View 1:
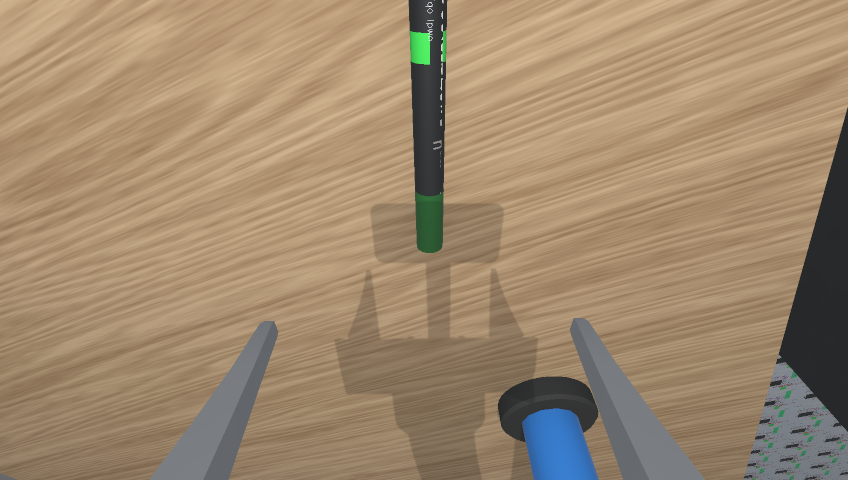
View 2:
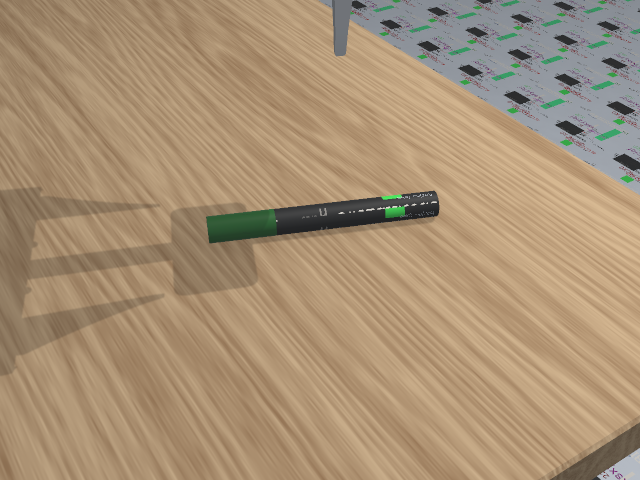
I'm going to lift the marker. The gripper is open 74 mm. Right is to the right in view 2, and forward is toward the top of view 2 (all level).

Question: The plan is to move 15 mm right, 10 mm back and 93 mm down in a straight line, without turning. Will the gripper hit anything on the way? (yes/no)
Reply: no
